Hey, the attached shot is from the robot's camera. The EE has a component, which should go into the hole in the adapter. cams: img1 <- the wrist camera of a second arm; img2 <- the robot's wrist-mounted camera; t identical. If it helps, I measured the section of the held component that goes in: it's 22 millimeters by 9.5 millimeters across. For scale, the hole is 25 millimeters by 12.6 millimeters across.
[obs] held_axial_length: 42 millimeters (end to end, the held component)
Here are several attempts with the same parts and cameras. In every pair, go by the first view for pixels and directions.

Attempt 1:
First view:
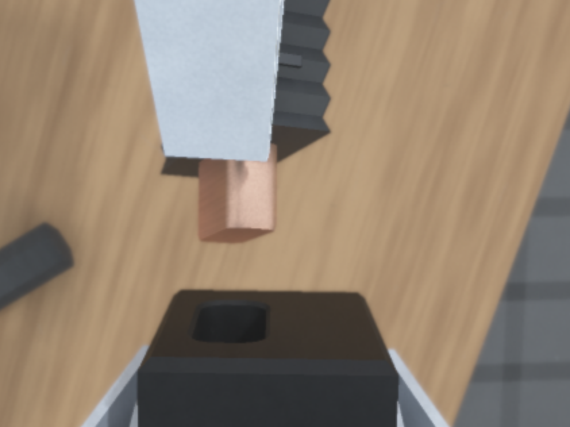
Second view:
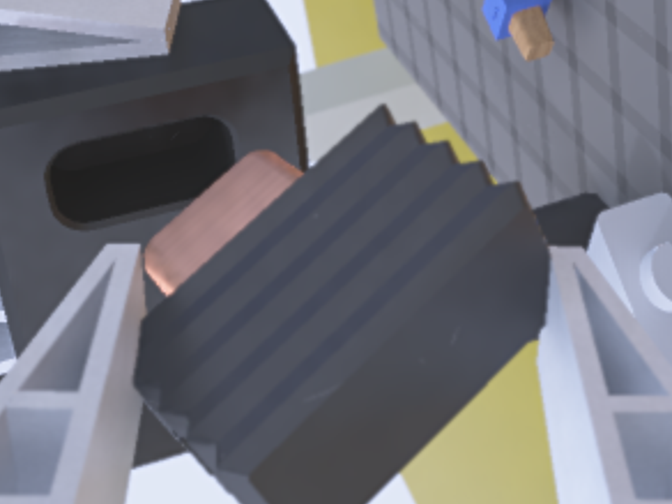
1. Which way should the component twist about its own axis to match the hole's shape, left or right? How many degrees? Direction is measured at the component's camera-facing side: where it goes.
left, 21 degrees

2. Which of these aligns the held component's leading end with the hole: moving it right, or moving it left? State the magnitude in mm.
left, 0.7 mm

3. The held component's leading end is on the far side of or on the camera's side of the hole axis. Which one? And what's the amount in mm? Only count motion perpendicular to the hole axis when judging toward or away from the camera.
far side, 6.4 mm

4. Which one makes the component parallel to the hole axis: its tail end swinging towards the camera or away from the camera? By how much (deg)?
towards, 19 degrees

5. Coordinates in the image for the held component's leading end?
(235,236)

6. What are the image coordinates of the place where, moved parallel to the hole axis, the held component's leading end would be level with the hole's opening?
(234,309)

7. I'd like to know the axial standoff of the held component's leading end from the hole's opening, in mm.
14.1 mm

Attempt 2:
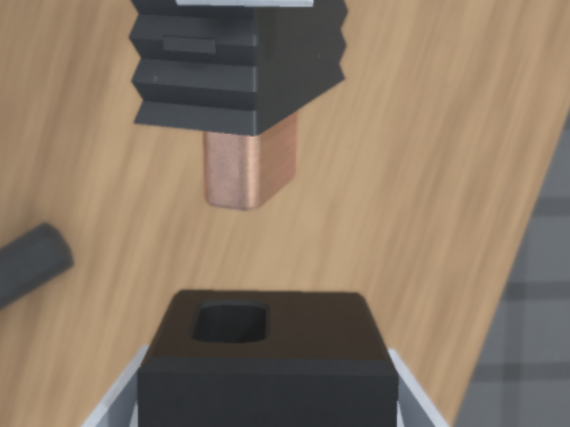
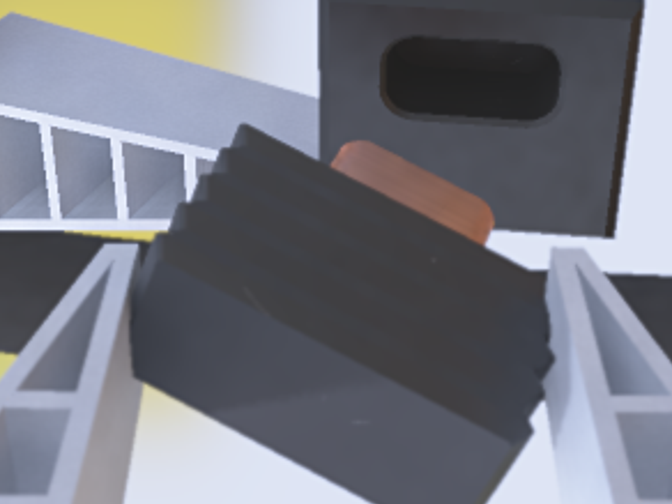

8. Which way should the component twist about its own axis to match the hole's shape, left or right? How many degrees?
right, 20 degrees

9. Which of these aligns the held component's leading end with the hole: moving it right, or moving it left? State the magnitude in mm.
left, 3.5 mm

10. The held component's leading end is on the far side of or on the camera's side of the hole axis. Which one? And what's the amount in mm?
camera's side, 6.6 mm

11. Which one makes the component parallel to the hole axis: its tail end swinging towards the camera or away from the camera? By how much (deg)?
away, 11 degrees

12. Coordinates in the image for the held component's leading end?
(252,188)

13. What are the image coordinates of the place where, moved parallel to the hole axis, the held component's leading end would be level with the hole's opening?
(250,330)

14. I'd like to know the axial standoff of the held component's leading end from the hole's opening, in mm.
24.5 mm

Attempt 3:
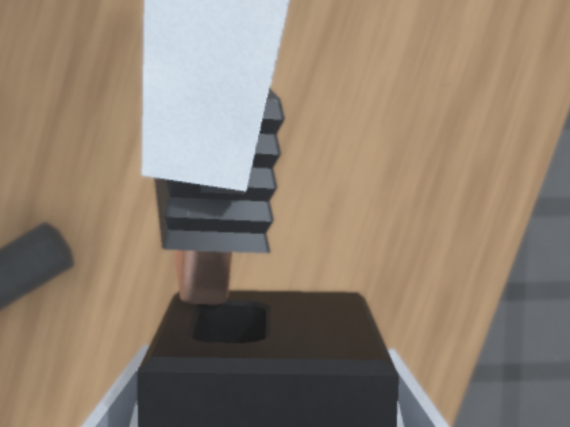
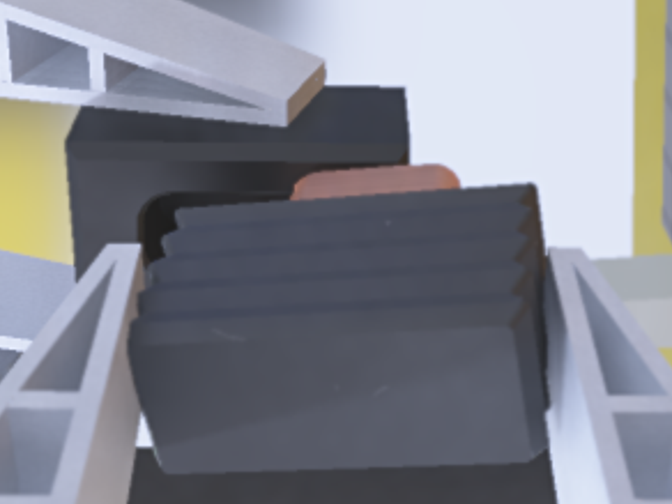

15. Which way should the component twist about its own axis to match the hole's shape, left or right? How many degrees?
left, 10 degrees

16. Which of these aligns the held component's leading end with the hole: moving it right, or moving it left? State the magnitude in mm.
right, 5.9 mm

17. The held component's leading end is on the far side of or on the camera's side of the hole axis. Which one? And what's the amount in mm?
far side, 19.5 mm

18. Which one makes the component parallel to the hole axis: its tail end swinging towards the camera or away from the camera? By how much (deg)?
away, 9 degrees

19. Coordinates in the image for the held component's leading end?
(200,282)

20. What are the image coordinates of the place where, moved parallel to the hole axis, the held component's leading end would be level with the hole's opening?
(200,292)

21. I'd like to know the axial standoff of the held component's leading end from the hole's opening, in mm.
2.0 mm

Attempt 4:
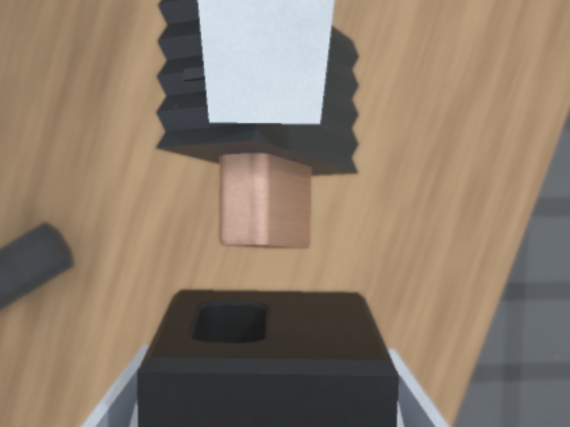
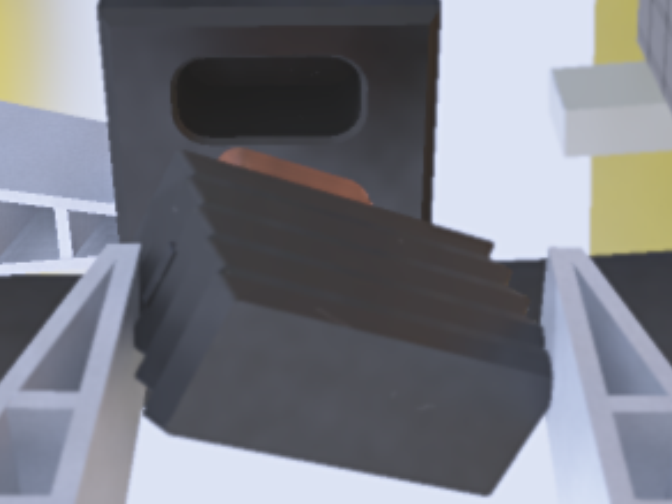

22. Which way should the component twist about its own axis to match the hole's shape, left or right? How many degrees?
right, 27 degrees

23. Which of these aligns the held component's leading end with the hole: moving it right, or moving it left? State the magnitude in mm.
left, 6.3 mm

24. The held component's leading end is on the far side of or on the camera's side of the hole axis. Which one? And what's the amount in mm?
far side, 1.8 mm

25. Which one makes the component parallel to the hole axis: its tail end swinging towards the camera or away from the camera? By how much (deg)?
towards, 13 degrees

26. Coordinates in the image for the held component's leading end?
(266,246)

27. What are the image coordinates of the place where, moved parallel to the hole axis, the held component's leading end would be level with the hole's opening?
(265,316)

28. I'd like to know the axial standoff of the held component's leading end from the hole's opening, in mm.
13.1 mm
